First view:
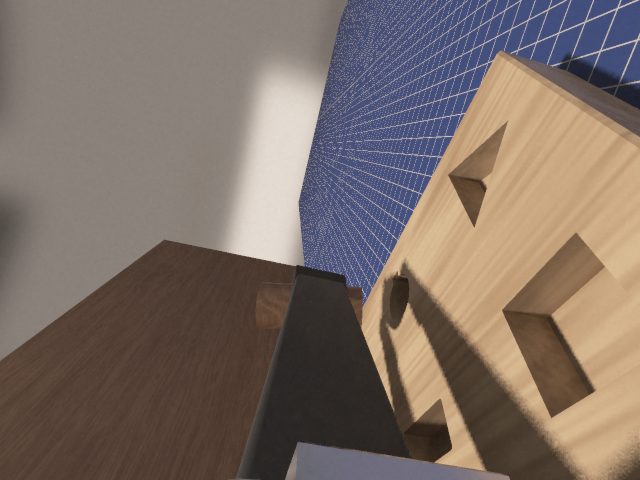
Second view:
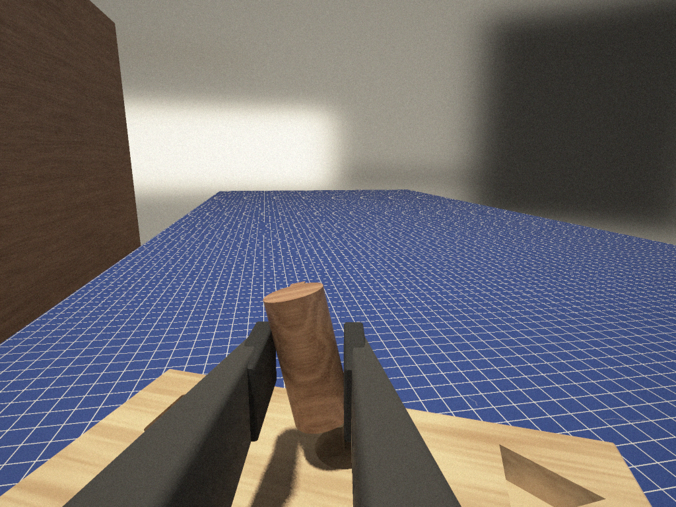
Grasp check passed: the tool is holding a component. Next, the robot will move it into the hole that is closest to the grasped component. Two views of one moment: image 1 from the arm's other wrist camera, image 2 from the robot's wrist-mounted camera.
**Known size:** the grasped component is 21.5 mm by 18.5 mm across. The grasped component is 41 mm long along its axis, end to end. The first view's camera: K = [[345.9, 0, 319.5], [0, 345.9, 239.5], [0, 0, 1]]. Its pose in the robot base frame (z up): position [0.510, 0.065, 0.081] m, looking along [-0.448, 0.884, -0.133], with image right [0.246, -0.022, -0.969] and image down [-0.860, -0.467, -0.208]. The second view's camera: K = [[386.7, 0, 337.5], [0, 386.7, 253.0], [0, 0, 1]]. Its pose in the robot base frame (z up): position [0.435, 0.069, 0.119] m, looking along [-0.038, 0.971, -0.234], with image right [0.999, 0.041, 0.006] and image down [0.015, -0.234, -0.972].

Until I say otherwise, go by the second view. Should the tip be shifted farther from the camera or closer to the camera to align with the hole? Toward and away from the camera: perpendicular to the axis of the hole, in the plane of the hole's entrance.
Farther
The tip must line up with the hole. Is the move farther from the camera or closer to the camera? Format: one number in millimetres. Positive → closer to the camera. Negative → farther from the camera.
-4
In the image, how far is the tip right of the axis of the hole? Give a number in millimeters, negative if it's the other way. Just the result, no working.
-7
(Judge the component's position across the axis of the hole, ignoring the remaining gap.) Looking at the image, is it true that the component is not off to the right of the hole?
Yes
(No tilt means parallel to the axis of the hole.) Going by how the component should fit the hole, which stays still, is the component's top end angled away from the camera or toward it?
The top end is angled 5 degrees away from the camera.
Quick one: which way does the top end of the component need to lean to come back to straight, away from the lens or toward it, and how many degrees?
Toward the lens, 5°
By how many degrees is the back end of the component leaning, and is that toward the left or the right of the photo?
13°, toward the left.
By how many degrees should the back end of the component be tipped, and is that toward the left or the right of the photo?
13°, toward the right.
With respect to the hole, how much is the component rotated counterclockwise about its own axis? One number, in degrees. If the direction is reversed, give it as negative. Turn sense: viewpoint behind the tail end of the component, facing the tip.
+15
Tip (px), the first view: (360, 309)
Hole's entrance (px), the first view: (398, 297)
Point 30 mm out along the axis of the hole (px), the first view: (329, 283)
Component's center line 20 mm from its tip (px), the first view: (311, 307)
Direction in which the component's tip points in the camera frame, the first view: [1.00, 0.04, -0.03]
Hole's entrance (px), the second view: (344, 446)
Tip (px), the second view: (323, 415)
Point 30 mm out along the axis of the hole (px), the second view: (345, 366)
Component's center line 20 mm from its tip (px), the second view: (309, 356)
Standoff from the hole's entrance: 15 mm
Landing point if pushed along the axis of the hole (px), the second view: (323, 456)
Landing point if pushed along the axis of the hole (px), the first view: (395, 316)
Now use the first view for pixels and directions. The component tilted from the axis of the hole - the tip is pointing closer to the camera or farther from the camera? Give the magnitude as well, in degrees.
11 degrees closer
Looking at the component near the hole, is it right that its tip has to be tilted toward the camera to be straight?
No
